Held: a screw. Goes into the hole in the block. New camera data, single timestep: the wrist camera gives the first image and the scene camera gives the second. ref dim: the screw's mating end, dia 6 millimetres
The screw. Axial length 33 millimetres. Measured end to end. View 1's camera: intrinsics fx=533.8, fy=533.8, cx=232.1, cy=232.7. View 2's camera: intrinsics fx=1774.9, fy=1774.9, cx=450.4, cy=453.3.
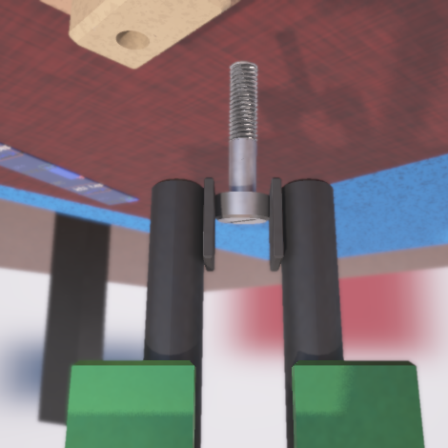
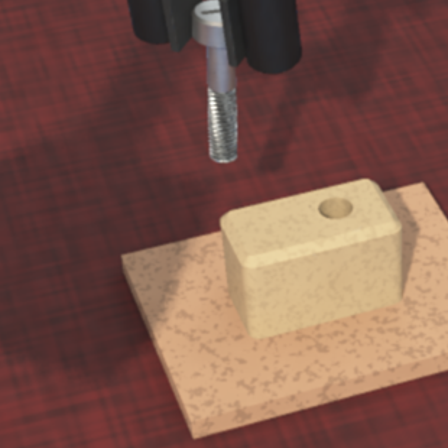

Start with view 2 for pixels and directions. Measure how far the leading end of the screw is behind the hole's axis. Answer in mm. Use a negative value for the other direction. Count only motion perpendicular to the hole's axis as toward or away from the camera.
10
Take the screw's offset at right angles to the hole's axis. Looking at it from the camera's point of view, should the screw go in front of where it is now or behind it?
front
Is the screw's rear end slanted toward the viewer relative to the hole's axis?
no
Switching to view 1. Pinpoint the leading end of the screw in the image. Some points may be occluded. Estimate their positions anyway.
(243, 66)
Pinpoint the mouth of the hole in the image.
(132, 40)
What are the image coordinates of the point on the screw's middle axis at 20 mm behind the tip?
(242, 157)
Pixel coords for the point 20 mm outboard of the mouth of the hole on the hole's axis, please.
(128, 123)
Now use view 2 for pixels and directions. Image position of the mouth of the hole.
(335, 208)
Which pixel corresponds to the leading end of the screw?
(223, 156)
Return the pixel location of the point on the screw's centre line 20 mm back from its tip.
(221, 71)
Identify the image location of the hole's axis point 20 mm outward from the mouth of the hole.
(331, 131)
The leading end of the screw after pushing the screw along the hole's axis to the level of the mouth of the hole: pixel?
(226, 186)
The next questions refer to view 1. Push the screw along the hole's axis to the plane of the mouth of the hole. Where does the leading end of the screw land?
(244, 33)
